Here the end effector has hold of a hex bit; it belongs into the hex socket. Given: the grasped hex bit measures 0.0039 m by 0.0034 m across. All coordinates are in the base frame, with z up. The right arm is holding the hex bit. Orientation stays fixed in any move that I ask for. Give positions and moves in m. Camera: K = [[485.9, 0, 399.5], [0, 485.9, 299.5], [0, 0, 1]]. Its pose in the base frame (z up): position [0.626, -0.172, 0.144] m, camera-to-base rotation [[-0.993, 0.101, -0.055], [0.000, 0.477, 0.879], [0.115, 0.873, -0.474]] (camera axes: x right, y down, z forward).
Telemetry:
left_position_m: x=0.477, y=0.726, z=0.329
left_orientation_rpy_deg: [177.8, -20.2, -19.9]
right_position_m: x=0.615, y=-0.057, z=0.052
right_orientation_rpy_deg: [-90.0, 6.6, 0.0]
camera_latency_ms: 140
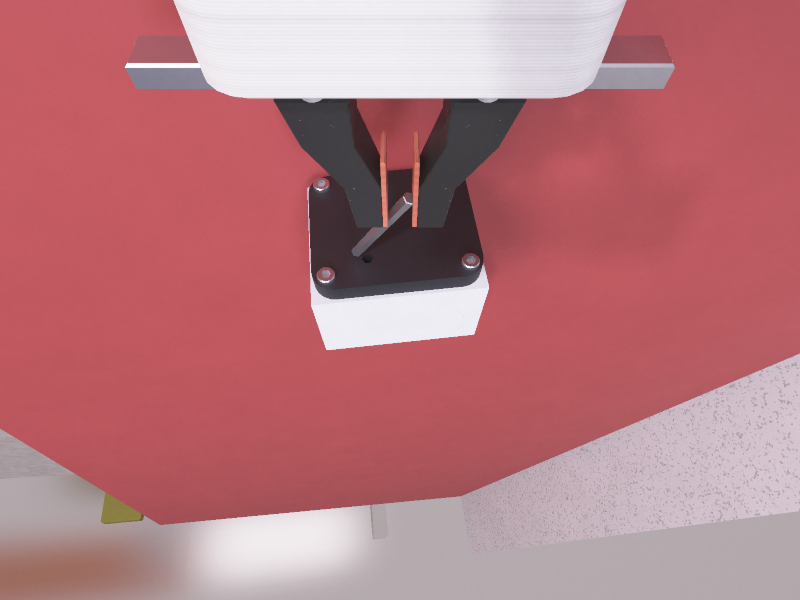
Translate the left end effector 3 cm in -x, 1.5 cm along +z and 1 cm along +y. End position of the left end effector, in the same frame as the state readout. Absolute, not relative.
x=0.447, y=0.736, z=0.344
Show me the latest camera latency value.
140 ms
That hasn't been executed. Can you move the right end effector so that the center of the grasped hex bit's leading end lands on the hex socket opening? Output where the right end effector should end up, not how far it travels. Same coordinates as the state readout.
x=0.611, y=-0.054, z=0.053
